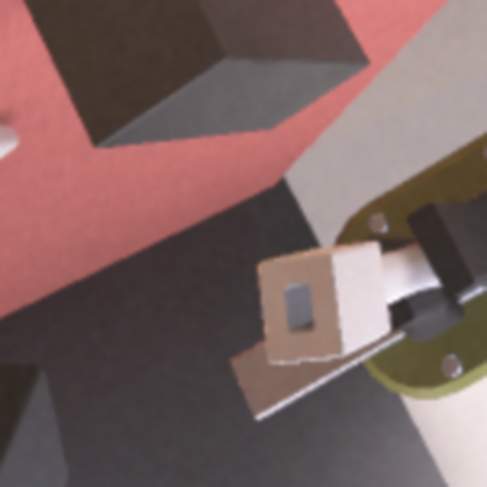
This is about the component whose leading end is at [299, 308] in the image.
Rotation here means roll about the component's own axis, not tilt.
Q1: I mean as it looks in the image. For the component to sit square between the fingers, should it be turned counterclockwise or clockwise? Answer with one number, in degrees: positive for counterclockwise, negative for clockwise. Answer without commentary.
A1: +21
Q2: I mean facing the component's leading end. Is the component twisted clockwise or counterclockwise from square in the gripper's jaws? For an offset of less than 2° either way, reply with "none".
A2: Clockwise
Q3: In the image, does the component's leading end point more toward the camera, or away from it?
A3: Toward
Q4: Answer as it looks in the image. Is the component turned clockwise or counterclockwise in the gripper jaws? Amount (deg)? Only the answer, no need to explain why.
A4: Clockwise, 21°
